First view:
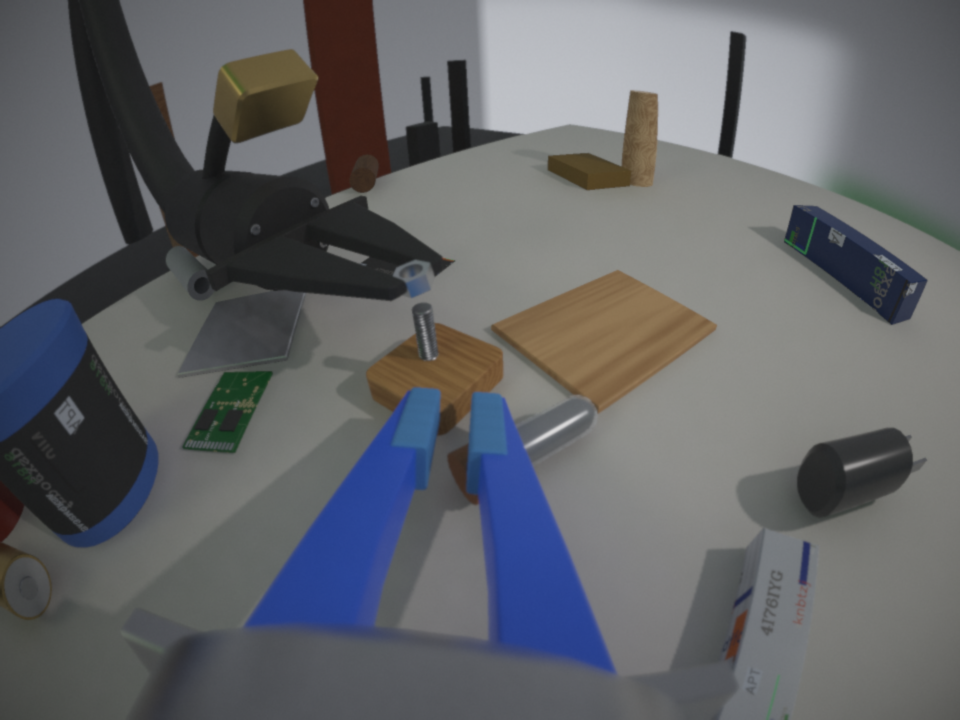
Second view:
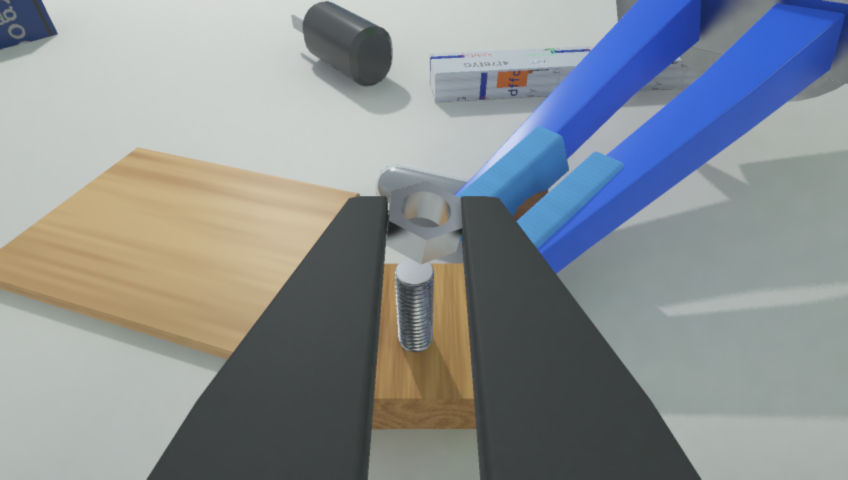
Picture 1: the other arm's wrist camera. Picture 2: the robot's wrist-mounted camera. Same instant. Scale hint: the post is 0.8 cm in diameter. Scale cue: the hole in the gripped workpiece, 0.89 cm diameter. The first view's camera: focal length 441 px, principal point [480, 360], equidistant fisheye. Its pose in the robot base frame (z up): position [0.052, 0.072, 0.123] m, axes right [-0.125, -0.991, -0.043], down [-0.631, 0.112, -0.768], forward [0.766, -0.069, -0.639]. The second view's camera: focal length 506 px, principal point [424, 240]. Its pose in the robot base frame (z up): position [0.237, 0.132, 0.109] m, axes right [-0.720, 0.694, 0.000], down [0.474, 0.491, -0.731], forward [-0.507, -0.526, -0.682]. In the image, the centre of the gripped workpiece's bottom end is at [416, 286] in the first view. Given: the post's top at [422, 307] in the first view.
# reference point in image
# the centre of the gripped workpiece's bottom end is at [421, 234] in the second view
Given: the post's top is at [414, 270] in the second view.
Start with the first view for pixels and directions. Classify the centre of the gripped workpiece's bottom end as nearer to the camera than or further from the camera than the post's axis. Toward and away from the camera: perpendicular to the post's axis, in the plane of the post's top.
Nearer

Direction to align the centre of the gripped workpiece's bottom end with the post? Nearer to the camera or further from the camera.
Further

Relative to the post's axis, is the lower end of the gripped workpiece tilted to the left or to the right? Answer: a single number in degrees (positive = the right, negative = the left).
9

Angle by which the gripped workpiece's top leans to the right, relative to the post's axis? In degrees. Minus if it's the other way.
-9

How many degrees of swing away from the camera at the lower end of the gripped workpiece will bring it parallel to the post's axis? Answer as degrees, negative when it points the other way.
-1

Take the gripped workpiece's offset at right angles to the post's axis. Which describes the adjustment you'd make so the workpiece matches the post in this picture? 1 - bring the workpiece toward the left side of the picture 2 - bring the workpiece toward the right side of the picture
2
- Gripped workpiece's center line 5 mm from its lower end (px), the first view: [412, 275]
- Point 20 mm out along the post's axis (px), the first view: [415, 259]
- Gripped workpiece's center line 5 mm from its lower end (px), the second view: [424, 216]
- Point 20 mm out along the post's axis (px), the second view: [412, 190]
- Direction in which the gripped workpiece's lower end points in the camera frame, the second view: [-0.14, 0.66, 0.74]
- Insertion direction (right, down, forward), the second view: [0.00, 0.73, 0.68]
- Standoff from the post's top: 10 mm
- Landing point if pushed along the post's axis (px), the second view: [421, 270]
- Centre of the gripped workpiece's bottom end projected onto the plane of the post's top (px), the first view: [419, 309]

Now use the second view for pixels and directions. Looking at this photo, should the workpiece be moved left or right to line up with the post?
It should be moved left.

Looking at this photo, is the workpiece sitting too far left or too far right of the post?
It's sitting too far right.
